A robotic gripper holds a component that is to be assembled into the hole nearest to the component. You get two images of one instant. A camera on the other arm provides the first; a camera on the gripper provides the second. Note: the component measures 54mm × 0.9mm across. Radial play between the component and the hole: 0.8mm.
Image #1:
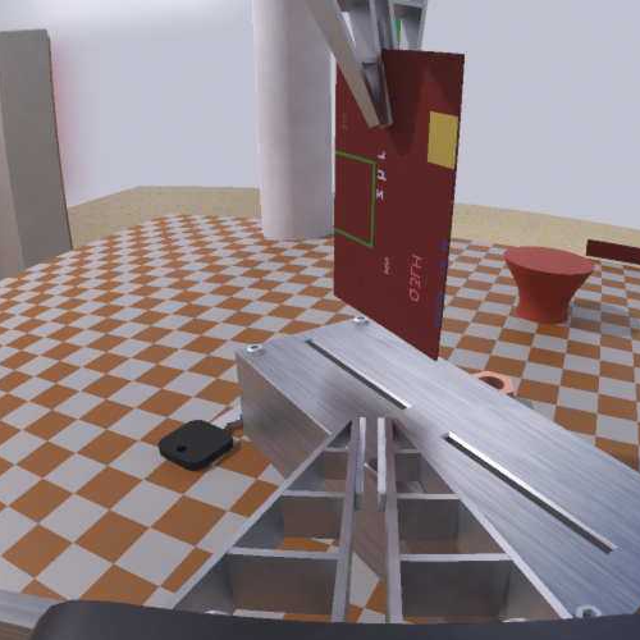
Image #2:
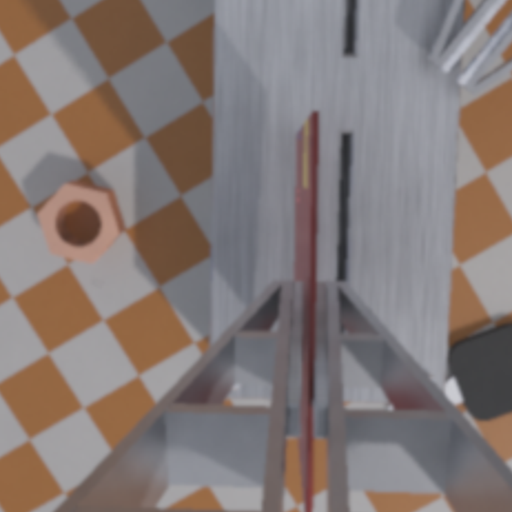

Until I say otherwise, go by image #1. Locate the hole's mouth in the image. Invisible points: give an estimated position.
(351, 370)

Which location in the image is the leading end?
(380, 324)

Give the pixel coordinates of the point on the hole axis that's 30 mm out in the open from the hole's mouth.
(351, 282)

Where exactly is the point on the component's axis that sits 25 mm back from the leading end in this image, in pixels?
(384, 252)

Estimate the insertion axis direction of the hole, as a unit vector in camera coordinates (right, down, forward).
[0.01, 0.87, 0.49]

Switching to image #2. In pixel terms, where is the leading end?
(296, 258)

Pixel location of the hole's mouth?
(342, 252)

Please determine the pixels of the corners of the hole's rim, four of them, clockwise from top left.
(341, 132), (352, 133), (343, 368), (333, 367)

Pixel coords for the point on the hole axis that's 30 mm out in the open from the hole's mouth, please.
(349, 277)

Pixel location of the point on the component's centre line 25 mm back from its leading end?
(299, 270)

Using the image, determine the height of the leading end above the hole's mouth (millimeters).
13.7

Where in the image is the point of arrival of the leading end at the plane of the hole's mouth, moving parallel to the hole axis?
(296, 248)

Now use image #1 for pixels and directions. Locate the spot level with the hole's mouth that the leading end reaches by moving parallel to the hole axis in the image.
(379, 362)

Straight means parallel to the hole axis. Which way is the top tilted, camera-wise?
Toward the camera.

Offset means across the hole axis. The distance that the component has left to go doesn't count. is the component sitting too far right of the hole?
yes

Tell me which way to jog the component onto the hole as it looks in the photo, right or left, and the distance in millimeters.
Left, 9.2 millimeters

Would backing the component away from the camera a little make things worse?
Yes

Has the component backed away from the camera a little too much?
Yes

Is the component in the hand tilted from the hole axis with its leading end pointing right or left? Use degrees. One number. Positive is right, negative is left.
-1.5
